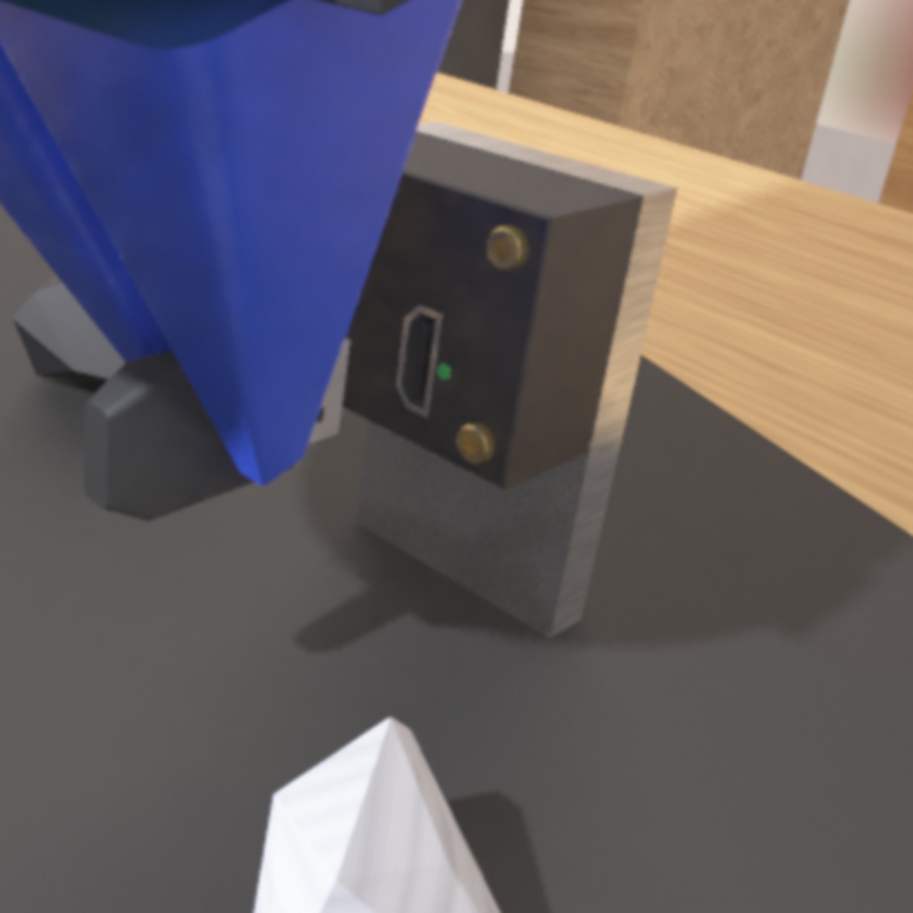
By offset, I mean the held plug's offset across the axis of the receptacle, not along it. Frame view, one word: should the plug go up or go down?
down
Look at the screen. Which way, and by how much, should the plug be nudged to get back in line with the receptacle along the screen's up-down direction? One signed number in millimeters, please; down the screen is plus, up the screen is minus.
+1 mm
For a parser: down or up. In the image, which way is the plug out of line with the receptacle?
up
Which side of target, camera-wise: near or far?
Near.
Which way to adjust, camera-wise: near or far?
Far.
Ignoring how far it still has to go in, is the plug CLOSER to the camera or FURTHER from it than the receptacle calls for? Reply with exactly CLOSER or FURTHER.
CLOSER
